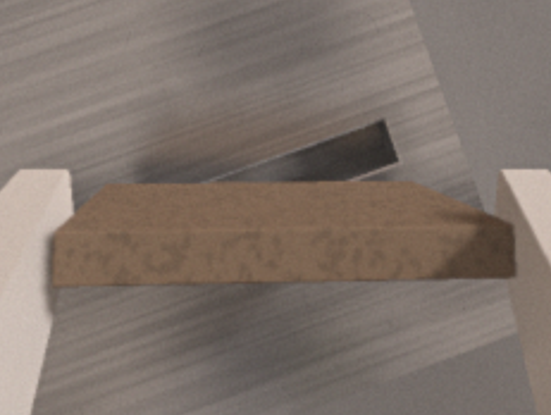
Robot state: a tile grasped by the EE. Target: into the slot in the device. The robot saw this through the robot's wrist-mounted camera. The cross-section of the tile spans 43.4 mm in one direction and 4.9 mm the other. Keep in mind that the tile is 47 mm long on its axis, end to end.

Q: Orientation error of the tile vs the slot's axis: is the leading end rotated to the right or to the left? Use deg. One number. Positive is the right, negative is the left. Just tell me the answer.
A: -4

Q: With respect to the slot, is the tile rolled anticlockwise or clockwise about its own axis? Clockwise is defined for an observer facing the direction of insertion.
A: Clockwise

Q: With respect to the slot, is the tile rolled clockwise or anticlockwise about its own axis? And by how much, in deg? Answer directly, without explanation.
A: Clockwise, 19 degrees

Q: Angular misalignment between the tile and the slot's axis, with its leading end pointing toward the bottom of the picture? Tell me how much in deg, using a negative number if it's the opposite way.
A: 4

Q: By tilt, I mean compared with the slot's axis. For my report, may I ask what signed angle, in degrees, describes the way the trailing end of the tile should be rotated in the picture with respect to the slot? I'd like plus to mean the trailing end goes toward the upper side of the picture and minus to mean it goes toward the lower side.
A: -4°

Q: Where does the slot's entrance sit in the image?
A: (254, 190)

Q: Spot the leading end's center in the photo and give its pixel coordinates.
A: (260, 200)

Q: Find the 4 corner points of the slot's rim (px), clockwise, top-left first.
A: (106, 219), (384, 120), (399, 162), (120, 262)

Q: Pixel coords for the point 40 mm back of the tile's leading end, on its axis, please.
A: (283, 243)

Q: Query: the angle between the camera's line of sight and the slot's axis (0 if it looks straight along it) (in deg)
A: 10 degrees

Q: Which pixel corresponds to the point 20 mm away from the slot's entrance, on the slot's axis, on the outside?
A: (252, 216)

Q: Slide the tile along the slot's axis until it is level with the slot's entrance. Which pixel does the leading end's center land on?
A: (261, 186)
